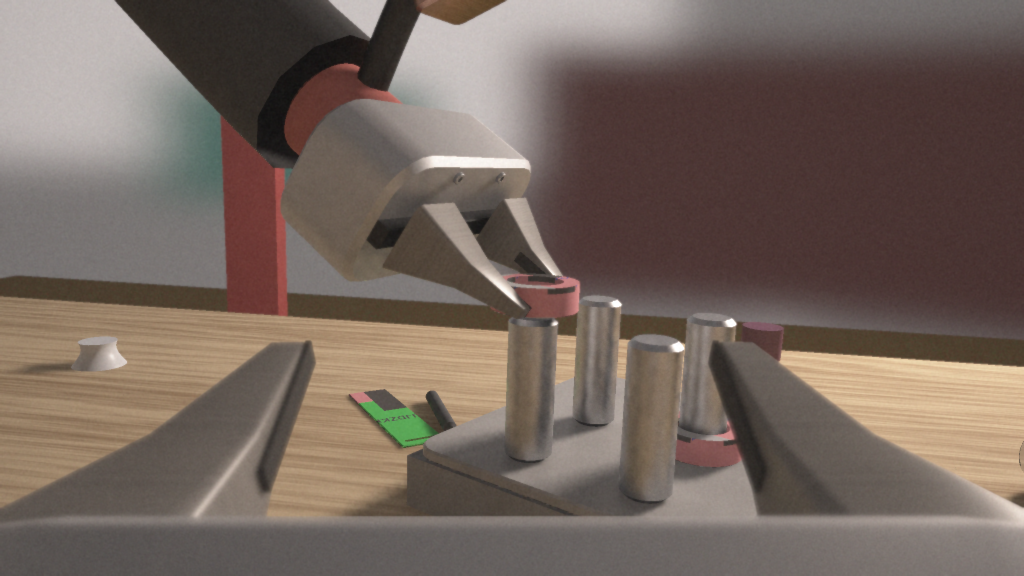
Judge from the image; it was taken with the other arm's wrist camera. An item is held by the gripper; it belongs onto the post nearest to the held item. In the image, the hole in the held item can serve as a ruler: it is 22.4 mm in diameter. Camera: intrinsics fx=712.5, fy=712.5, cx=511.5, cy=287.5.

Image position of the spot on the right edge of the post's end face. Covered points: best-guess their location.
[553, 317]

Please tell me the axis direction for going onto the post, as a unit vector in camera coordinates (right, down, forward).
[-0.03, 0.98, 0.18]

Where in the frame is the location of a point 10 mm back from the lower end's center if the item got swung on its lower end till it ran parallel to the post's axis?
[535, 283]

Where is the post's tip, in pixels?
[533, 316]

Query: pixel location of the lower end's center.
[534, 308]

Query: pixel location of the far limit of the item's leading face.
[534, 300]

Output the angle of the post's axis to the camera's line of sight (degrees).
78

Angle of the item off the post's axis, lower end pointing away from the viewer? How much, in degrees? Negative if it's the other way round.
0

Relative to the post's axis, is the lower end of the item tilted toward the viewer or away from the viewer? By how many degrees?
0°

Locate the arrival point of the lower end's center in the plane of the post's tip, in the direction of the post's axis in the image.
[533, 316]

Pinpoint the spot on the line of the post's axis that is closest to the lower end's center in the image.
[533, 308]

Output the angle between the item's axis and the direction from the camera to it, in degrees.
78

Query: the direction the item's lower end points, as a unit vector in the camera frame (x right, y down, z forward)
[-0.03, 0.98, 0.18]
